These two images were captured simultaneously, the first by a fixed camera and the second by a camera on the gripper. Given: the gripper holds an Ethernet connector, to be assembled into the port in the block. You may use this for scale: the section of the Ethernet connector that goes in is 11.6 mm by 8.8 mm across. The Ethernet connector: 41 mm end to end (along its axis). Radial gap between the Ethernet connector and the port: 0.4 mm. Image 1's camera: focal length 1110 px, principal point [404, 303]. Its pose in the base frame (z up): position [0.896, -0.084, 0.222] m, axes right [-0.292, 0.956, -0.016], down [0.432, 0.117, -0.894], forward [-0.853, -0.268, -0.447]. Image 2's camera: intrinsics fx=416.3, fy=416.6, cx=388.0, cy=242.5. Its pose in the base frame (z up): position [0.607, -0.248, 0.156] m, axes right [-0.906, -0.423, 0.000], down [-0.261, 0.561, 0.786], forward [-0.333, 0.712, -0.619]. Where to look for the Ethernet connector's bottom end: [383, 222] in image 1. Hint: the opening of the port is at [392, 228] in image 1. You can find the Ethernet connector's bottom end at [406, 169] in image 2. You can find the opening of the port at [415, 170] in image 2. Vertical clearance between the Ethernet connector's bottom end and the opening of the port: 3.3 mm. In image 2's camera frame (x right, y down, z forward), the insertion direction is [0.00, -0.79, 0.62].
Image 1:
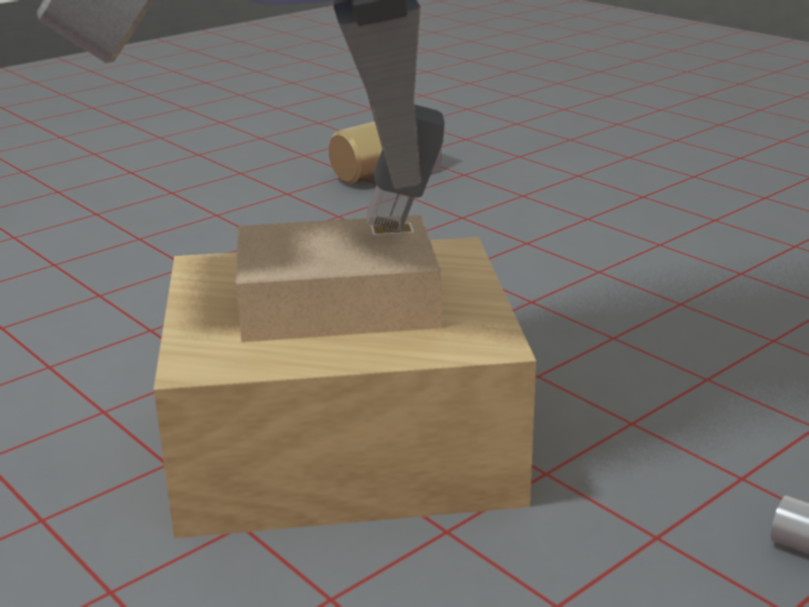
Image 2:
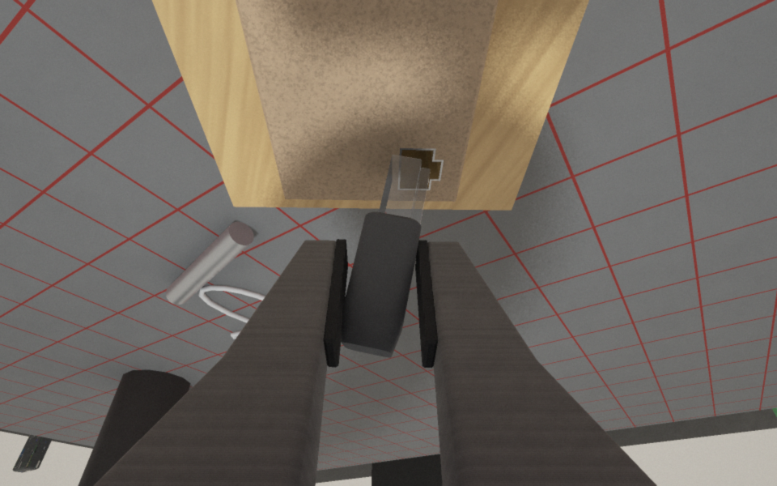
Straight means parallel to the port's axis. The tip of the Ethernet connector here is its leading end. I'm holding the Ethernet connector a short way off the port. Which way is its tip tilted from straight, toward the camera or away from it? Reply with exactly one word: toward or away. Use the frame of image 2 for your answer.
toward
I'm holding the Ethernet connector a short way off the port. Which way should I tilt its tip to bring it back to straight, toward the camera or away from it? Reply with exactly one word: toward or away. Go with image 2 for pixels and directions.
away
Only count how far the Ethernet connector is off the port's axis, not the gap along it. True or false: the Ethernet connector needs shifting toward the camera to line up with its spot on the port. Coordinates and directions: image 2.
False
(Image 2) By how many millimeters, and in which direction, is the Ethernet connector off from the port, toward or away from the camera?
3 mm toward the camera
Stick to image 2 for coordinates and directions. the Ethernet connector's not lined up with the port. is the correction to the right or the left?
to the right
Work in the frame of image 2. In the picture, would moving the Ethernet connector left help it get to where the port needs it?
No
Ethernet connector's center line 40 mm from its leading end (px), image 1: [422, 117]
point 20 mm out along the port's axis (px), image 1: [390, 171]
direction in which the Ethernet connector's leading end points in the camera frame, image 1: [-0.31, 0.77, 0.56]
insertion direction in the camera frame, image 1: [0.02, 0.89, 0.45]
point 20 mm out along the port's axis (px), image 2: [419, 234]
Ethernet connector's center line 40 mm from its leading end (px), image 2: [368, 343]
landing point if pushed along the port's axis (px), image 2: [405, 160]
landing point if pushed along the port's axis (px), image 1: [384, 232]
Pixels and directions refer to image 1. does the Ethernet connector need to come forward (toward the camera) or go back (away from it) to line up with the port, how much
back, 3 mm
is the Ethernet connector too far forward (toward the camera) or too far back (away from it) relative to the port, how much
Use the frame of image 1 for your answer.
too far forward, 3 mm
